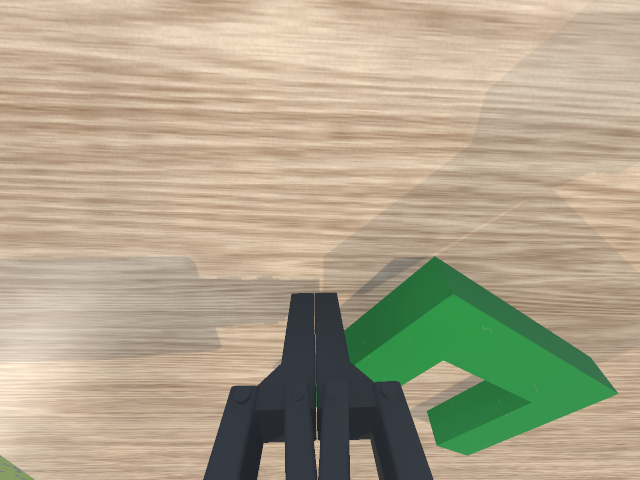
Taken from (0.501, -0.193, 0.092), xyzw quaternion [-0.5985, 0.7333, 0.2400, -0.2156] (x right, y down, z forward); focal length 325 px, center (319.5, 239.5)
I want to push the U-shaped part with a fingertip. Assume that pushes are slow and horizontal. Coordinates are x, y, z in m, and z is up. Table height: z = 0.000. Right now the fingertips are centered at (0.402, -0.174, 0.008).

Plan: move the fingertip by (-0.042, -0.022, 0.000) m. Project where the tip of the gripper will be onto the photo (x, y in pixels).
(378, 363)

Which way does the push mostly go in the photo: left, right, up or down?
right

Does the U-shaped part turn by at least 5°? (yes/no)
yes

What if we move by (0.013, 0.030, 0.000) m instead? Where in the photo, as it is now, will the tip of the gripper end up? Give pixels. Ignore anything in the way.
(230, 301)

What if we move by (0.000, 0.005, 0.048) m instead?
(298, 449)
